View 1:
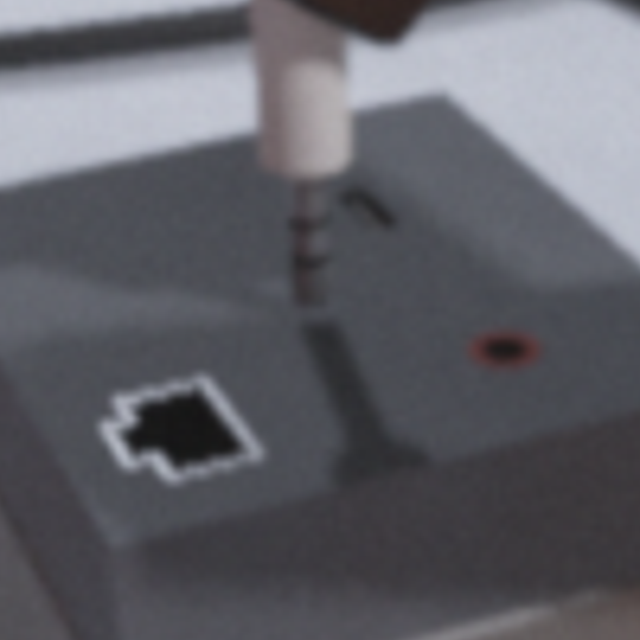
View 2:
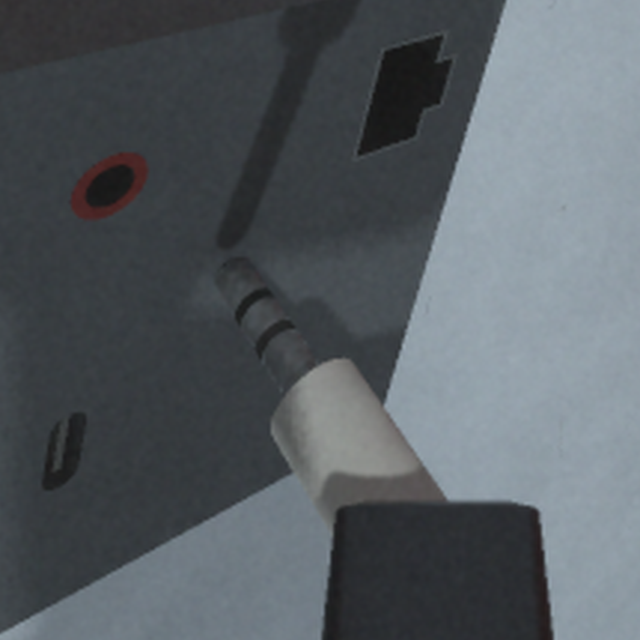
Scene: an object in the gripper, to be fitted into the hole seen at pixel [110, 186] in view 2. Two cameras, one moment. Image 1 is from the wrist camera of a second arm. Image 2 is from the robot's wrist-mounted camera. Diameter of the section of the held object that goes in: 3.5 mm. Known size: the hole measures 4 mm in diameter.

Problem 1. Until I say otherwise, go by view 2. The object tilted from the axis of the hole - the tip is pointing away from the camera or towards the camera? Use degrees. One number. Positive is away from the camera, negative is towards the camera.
0
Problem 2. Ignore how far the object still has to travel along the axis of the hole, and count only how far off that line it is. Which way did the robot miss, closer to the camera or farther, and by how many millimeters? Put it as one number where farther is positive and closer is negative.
+17 mm
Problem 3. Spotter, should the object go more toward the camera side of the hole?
Yes
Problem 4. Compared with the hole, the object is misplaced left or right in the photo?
Right
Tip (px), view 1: (312,301)
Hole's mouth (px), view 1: (505,349)
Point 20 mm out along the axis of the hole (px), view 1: (504,135)
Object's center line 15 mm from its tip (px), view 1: (305,145)
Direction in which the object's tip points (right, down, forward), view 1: [0.06, 0.86, 0.51]
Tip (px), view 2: (230,268)
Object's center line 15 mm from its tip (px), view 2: (320,410)
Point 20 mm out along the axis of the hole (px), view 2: (231,397)
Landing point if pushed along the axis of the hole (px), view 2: (223,257)
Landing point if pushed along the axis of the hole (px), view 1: (313,314)
